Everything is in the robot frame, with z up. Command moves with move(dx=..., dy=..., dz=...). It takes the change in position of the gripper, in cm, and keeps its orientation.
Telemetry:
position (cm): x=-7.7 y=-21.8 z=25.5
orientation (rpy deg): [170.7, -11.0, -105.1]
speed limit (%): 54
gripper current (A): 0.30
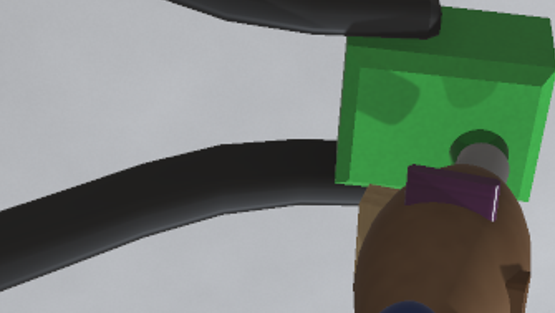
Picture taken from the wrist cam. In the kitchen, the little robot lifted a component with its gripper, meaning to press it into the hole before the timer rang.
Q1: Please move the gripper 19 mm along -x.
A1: move(dx=-1.9, dy=0.0, dz=0.0)
